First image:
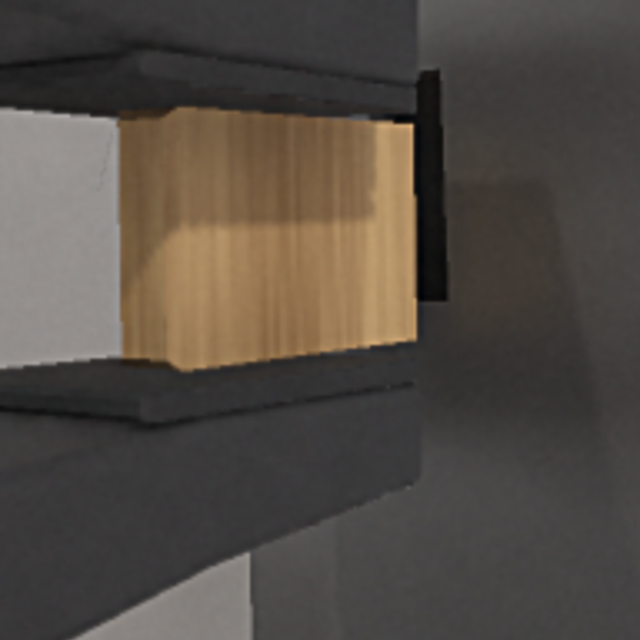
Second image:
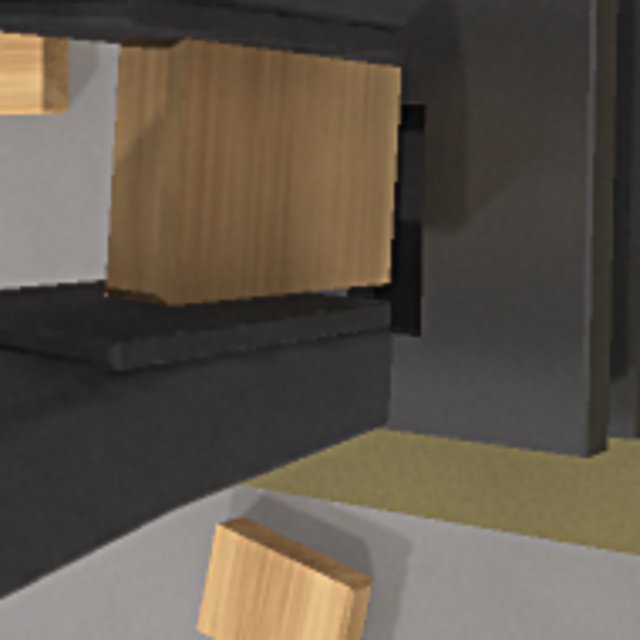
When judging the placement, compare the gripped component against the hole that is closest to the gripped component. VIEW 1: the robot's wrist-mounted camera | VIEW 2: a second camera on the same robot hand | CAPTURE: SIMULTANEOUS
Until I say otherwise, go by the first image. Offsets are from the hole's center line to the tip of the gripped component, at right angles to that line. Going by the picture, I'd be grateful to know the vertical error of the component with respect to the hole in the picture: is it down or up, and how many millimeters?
Down, 4.2 mm

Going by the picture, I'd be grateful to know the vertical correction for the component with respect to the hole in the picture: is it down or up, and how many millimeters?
Up, 4.2 mm

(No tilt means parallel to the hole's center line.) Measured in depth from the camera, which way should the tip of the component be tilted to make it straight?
Away from the camera

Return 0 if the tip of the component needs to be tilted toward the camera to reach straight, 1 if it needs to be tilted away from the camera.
1

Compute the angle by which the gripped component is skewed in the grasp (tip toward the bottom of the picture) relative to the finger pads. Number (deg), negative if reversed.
-1

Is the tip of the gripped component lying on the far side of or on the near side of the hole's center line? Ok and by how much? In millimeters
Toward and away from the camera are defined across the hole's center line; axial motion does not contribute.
near side, 0.2 mm
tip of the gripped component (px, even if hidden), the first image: [392, 232]
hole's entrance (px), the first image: [407, 187]
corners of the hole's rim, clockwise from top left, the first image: [366, 78], [440, 68], [448, 301], [374, 303]
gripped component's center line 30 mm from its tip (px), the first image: [145, 239]
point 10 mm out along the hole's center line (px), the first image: [341, 184]
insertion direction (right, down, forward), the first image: [0.51, 0.01, 0.86]
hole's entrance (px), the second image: [385, 218]
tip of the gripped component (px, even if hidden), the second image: [370, 173]
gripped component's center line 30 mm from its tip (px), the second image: [140, 169]
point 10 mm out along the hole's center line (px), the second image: [318, 221]
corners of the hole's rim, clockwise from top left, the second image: [351, 103], [425, 103], [421, 336], [346, 329]
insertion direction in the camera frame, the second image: [0.51, 0.01, 0.86]
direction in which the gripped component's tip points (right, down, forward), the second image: [0.48, 0.02, 0.88]
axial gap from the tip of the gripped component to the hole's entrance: 2.6 mm
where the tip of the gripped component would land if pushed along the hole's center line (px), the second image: [386, 173]
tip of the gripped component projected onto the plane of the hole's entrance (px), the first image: [408, 232]

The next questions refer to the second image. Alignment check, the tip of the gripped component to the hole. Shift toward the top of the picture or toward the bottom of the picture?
down

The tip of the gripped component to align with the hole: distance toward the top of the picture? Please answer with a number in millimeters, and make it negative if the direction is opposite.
-4.2
